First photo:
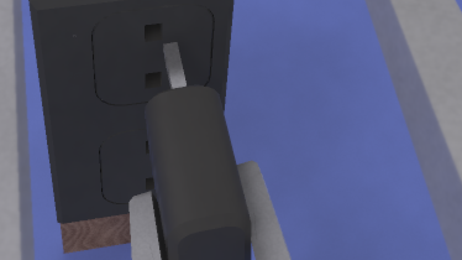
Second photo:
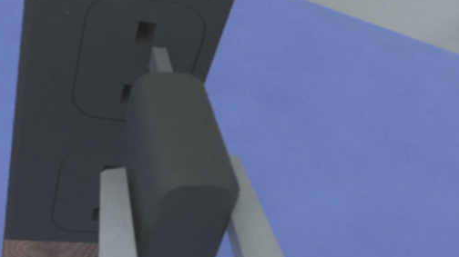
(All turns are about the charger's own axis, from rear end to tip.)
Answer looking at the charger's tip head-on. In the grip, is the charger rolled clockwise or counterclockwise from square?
counterclockwise
